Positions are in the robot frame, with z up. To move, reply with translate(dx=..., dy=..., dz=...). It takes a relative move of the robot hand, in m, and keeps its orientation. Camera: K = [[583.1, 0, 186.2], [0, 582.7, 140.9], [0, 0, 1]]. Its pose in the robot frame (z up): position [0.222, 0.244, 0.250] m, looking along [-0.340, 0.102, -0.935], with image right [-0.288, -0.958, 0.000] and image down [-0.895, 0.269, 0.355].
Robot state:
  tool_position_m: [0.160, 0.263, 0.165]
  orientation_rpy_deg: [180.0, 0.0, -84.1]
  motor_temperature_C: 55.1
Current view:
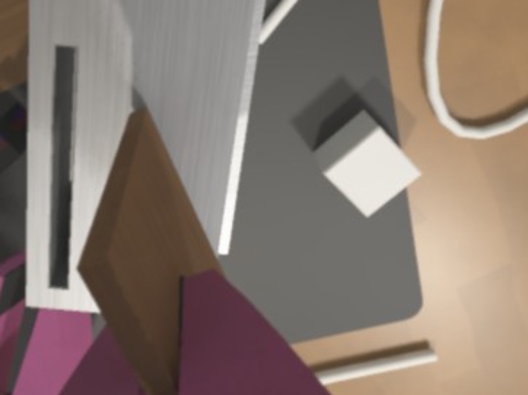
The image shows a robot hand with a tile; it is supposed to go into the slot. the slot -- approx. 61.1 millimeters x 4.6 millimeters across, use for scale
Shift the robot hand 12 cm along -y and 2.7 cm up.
translate(dx=0.000, dy=-0.120, dz=0.027)
